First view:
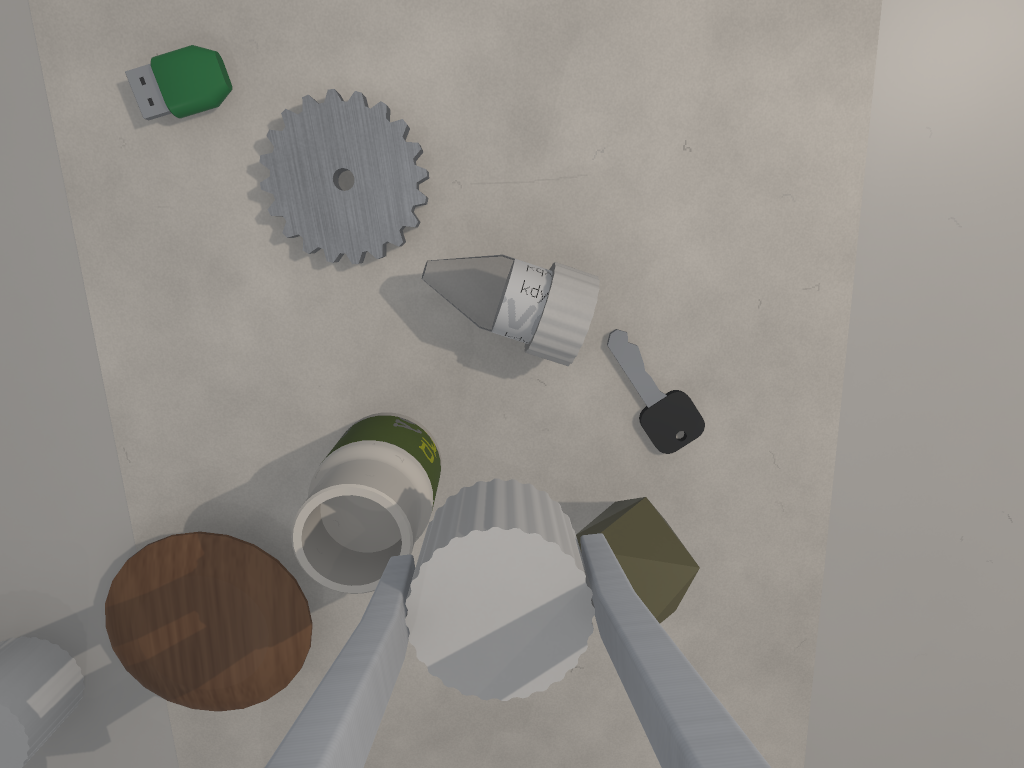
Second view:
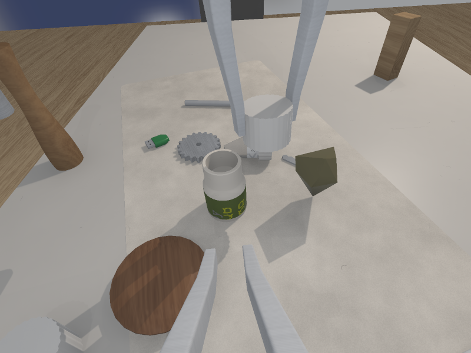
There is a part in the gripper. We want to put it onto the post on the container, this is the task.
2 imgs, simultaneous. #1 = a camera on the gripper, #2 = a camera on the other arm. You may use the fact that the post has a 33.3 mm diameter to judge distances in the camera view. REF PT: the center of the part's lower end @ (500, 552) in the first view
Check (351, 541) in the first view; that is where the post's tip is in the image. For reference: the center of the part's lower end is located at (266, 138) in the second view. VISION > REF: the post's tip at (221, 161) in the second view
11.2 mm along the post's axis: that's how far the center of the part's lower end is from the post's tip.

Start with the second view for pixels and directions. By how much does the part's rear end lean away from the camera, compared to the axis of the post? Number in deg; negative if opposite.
3
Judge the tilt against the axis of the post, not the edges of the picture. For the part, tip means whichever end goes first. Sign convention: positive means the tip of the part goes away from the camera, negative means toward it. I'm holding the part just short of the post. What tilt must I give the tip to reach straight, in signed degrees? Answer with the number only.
3
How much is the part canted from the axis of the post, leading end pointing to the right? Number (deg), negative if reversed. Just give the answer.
2
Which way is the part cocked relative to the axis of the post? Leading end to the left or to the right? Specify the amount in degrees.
Right, 2 degrees
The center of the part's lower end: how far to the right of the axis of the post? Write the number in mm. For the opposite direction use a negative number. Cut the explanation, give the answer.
38
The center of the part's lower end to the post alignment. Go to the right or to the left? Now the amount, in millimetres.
Left, 38 mm
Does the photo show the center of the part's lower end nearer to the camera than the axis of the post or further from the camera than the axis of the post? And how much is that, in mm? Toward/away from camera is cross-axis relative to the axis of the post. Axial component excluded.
Further, 14 mm
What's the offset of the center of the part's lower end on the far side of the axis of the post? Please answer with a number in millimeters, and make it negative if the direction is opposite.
14
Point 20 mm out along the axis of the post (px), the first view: (332, 581)
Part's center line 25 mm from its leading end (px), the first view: (500, 604)
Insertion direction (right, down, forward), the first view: [-0.03, -0.23, 0.97]
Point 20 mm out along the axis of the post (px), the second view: (219, 141)
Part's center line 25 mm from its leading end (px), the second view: (266, 111)
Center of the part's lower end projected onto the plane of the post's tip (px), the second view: (266, 148)
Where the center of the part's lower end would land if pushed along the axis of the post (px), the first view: (500, 531)
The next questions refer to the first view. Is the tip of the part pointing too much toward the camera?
No
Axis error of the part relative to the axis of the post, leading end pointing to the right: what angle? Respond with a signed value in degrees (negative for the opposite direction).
1
